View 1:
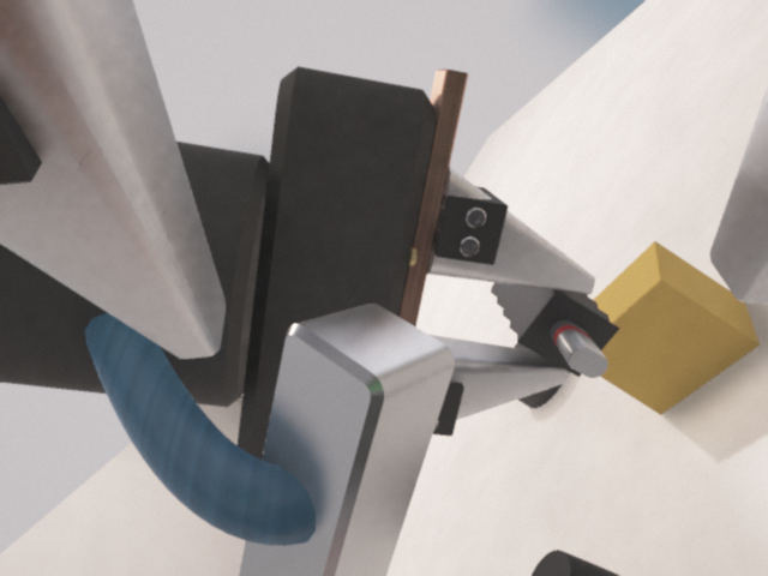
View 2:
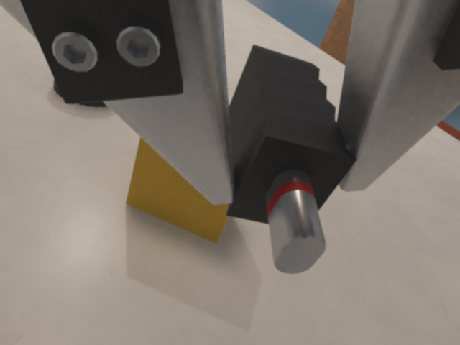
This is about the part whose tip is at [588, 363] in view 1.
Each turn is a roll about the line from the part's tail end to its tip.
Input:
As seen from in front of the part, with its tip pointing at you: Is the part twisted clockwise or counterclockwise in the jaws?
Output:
clockwise
